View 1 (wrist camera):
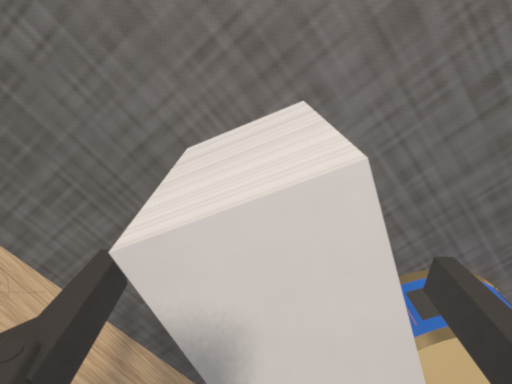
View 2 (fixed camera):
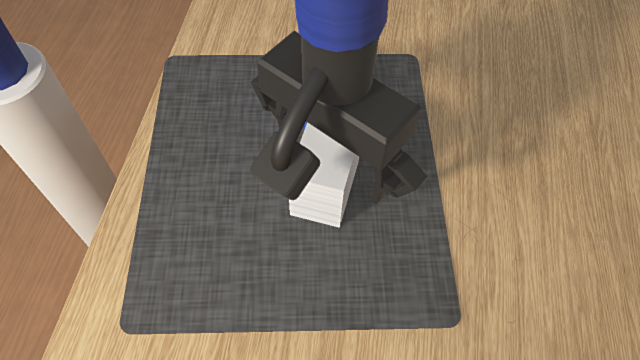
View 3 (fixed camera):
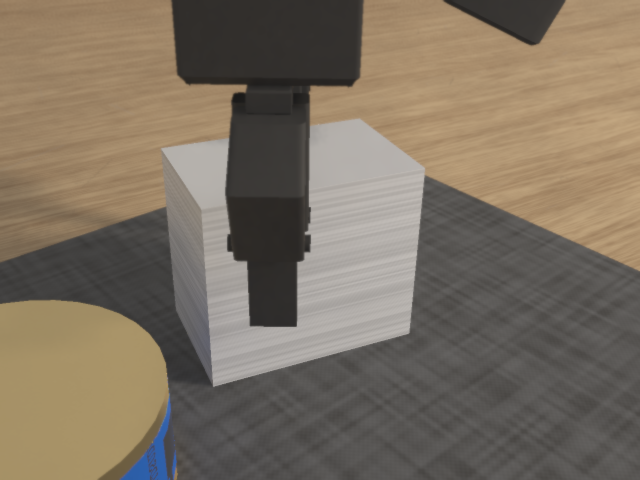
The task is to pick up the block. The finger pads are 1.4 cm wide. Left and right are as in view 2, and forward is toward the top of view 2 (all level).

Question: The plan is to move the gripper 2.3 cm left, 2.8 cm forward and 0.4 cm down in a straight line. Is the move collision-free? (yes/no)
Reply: no
